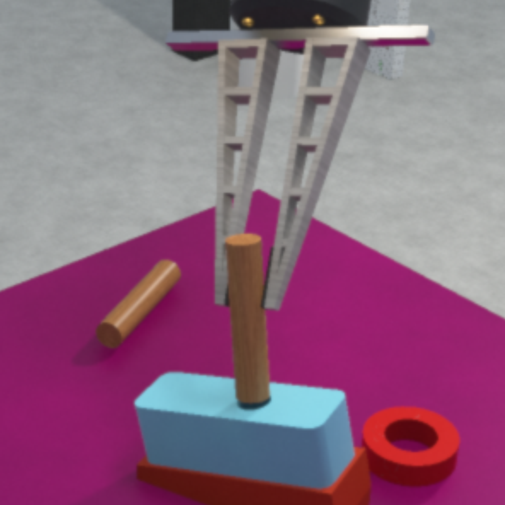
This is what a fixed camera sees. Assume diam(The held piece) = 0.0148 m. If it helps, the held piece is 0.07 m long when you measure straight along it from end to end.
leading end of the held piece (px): (252, 395)
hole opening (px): (254, 401)
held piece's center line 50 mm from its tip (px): (246, 285)
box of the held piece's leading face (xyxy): [235, 388, 270, 403]
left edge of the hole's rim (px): (236, 404)
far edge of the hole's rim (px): (252, 392)
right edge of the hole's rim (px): (271, 397)
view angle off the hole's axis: 61°
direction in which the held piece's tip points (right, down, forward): [0.05, 0.95, 0.32]
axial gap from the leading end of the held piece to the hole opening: 2.7 mm
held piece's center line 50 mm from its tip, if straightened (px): (232, 290)
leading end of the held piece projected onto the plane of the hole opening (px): (253, 401)
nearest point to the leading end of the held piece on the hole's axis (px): (252, 395)
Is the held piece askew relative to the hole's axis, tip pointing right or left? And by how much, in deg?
left, 7°
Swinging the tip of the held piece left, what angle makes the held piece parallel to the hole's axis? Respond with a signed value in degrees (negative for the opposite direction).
-7
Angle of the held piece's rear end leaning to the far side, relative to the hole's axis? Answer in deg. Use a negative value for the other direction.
5
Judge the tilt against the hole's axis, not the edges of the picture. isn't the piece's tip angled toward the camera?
yes
